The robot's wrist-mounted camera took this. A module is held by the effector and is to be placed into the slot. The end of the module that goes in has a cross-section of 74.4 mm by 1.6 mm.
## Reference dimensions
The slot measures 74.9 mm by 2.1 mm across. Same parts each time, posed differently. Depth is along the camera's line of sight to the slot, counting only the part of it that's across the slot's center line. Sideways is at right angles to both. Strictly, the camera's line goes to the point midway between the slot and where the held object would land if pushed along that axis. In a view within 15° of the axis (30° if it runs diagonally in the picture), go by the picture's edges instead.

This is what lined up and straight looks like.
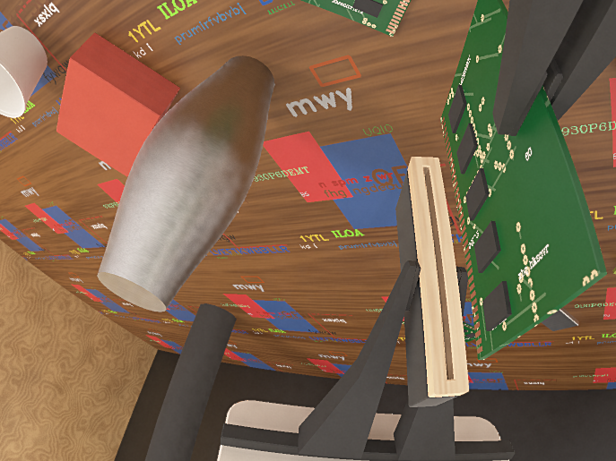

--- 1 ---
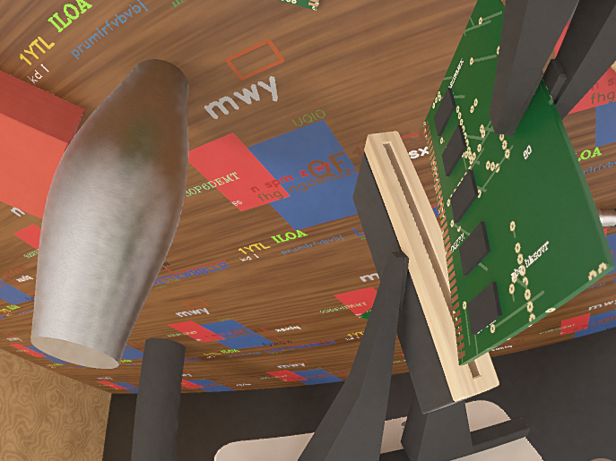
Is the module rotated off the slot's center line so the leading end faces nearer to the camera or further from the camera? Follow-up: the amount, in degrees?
nearer, 3 degrees

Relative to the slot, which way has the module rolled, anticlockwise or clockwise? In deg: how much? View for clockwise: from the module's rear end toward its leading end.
clockwise, 14 degrees

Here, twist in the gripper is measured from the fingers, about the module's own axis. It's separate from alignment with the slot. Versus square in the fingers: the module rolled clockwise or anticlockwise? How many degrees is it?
0 degrees

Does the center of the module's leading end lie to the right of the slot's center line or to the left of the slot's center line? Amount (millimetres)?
right, 0.5 mm
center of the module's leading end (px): [443, 227]
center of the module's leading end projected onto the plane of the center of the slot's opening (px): [436, 239]
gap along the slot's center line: 6.9 mm

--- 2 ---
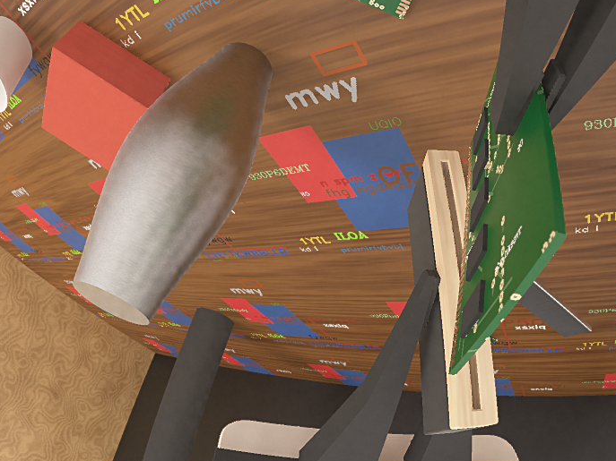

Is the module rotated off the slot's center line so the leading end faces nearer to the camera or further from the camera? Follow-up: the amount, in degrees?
nearer, 7 degrees

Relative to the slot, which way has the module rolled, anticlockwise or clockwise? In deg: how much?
clockwise, 15 degrees

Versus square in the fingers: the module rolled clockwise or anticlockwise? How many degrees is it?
clockwise, 15 degrees

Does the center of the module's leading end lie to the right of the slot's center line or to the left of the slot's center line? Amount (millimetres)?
left, 3.8 mm
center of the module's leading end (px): [466, 241]
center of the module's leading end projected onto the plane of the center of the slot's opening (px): [458, 254]
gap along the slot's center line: 7.4 mm

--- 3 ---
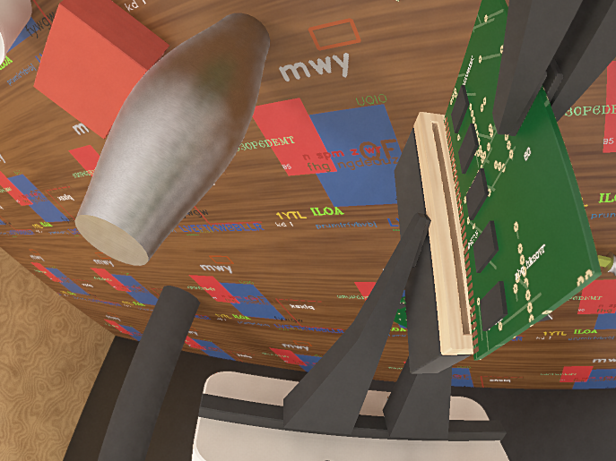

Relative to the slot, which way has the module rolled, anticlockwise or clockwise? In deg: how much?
clockwise, 2 degrees

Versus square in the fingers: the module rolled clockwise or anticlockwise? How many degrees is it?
clockwise, 2 degrees
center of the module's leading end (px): [462, 223]
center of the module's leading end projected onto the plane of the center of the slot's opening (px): [446, 243]
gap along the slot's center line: 12.1 mm

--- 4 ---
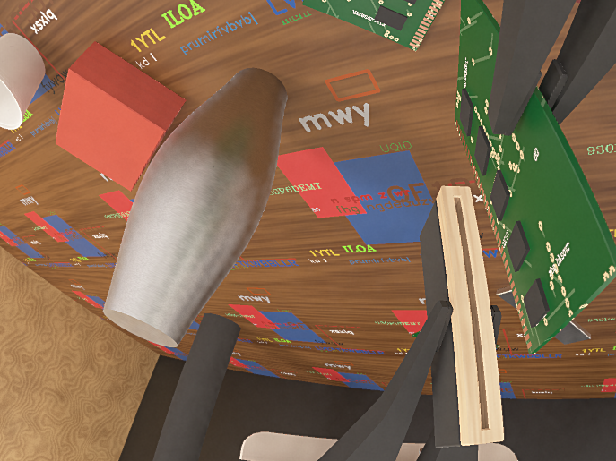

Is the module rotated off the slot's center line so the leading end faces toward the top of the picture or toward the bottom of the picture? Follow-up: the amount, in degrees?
down, 1 degree

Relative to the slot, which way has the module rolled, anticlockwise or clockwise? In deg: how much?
anticlockwise, 7 degrees

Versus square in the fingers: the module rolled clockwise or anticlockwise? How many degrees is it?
anticlockwise, 7 degrees
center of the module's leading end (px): [493, 223]
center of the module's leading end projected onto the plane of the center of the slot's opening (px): [470, 256]
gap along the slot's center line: 21.2 mm

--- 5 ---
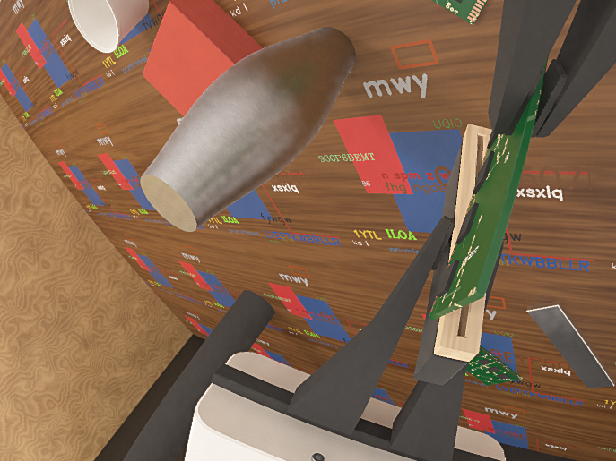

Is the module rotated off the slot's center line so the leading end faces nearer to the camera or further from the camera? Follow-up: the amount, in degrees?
further, 18 degrees

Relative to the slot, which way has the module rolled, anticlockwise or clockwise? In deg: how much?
clockwise, 9 degrees

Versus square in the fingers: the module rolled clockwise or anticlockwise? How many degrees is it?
clockwise, 23 degrees

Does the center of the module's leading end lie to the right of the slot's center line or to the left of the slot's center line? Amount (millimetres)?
left, 3.4 mm
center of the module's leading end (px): [475, 193]
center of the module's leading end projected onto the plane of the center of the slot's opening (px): [464, 217]
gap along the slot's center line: 12.0 mm

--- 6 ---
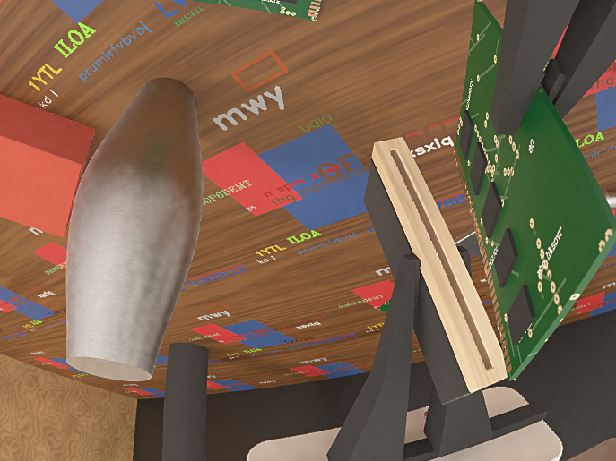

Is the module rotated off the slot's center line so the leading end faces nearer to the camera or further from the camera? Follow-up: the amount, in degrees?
nearer, 6 degrees

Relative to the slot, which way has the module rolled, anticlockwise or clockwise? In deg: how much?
clockwise, 17 degrees

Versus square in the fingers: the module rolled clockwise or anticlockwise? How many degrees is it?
clockwise, 1 degree

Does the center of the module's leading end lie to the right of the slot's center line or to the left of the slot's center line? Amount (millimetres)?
right, 10.0 mm
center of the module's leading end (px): [481, 247]
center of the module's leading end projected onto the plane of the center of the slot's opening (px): [467, 267]
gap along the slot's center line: 13.0 mm

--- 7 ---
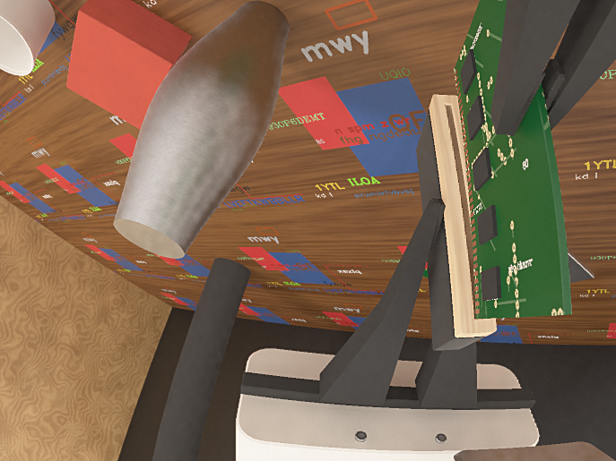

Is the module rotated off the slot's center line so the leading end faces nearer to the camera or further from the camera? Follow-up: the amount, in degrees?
further, 11 degrees

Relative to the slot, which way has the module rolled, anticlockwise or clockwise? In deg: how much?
0 degrees

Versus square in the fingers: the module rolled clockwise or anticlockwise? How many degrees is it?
anticlockwise, 1 degree

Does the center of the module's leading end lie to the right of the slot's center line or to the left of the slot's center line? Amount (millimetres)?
left, 0.7 mm
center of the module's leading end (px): [470, 184]
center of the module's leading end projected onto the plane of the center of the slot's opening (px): [457, 206]
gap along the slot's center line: 13.8 mm
